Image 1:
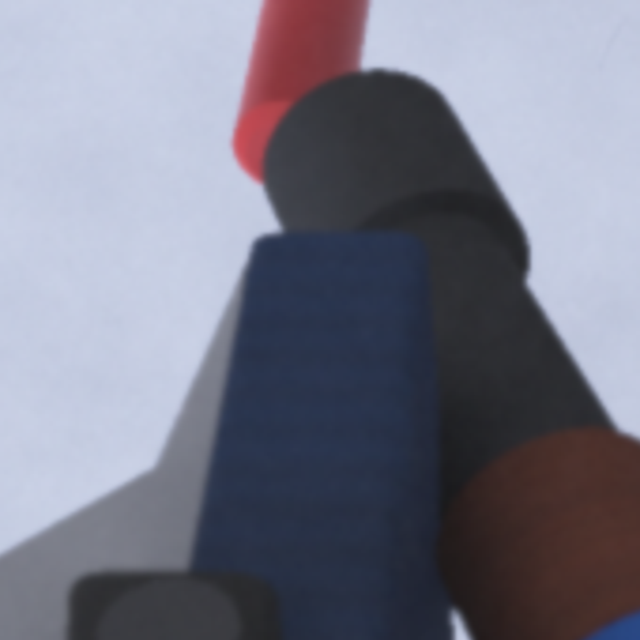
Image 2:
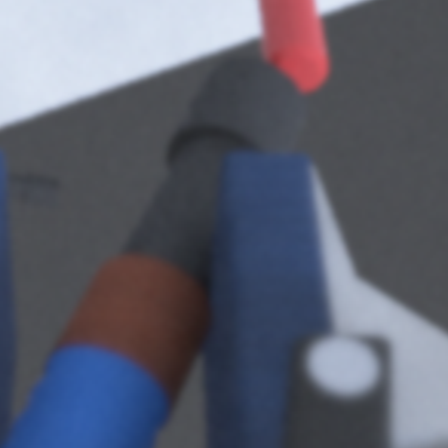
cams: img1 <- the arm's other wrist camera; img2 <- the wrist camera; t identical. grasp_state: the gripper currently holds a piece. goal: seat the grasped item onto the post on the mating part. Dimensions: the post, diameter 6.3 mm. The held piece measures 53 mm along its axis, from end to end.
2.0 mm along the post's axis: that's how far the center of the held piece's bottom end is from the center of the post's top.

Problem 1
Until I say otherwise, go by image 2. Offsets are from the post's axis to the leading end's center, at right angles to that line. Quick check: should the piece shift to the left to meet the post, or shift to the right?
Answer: It should shift to the right.
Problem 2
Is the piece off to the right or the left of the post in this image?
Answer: The left
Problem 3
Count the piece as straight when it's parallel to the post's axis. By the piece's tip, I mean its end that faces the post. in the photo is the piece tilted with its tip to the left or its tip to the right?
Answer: right
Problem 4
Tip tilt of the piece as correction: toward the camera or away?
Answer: As correction, the tip should be tilted 4° toward the camera.
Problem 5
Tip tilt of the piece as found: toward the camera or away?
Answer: As found, the tip is tilted 4° away from the camera.
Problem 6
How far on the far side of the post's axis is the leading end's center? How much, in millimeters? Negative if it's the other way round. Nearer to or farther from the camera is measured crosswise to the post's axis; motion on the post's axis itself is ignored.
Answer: +0.8
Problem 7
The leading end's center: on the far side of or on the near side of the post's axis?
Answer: far side
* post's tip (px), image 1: (288, 157)
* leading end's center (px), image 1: (360, 154)
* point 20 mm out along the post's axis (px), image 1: (242, 413)
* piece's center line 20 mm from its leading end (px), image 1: (486, 394)
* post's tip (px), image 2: (297, 74)
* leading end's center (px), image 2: (255, 99)
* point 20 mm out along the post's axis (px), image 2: (317, 215)
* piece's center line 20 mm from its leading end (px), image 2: (188, 232)
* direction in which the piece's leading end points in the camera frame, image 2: [0.35, -0.66, 0.66]
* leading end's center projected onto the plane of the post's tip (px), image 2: (254, 86)
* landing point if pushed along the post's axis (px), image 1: (363, 131)
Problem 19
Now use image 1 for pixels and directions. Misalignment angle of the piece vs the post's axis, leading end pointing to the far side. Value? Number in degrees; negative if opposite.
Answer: +5
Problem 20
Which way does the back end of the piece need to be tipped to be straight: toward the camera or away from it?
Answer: The back end needs to be tipped away from the camera.
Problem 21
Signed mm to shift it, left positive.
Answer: 3.7 mm
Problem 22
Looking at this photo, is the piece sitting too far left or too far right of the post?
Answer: It's sitting too far right.
